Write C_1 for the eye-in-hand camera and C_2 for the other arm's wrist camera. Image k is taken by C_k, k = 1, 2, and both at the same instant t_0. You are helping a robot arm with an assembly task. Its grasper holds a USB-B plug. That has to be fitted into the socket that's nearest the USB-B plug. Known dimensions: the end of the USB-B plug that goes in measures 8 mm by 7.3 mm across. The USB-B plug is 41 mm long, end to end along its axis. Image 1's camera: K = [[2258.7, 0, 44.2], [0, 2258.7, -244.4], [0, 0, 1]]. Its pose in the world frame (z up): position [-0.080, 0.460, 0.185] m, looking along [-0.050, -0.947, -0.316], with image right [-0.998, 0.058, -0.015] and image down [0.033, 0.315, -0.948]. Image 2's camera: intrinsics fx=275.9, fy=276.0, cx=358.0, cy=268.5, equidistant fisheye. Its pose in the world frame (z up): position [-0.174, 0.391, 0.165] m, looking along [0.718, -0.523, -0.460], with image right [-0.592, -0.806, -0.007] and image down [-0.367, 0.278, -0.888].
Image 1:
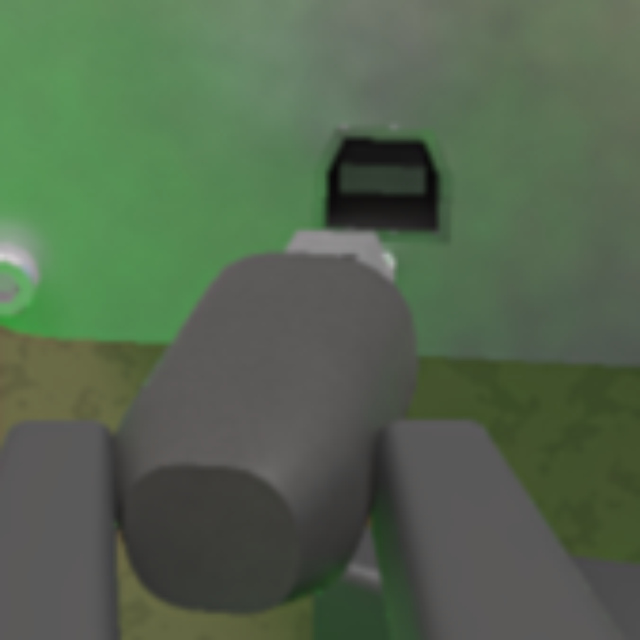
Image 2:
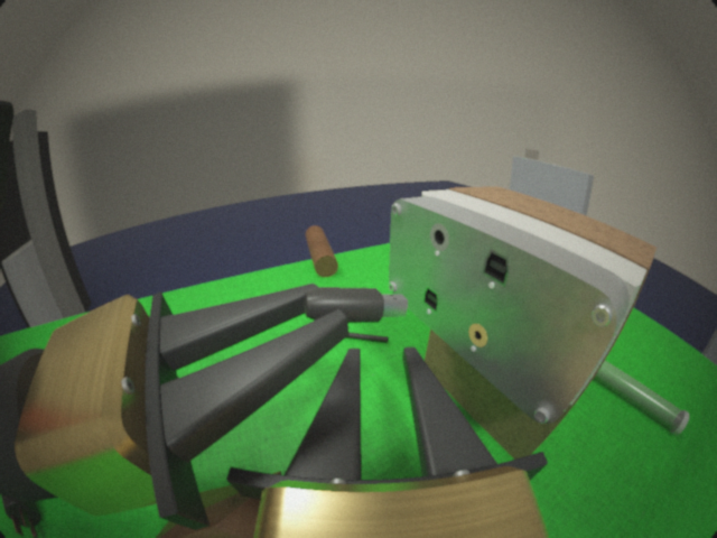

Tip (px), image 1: (339, 280)
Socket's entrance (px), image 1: (382, 184)
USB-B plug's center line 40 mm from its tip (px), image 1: (215, 528)
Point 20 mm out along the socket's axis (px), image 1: (392, 329)
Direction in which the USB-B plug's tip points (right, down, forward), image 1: [0.29, -0.12, 0.95]
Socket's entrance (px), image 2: (431, 298)
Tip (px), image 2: (403, 304)
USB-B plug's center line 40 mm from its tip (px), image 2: (309, 304)
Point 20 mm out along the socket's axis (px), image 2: (393, 312)
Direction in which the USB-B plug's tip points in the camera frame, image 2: [0.95, 0.04, 0.32]
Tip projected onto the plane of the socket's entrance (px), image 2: (426, 297)
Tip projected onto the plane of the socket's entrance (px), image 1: (337, 193)
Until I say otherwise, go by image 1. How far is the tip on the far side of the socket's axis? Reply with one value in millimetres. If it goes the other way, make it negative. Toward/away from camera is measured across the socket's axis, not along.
0.7
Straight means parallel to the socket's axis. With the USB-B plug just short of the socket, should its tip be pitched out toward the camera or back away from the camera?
Out toward the camera
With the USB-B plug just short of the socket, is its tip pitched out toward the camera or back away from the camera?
Back away from the camera
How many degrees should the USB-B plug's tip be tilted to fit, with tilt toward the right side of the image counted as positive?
-10°
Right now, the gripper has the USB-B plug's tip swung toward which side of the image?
Right
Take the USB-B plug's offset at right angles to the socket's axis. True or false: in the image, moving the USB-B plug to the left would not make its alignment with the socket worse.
False
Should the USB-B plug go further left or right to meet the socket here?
right
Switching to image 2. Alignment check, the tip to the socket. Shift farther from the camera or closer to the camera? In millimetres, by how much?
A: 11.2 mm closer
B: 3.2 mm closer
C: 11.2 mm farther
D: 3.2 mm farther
B
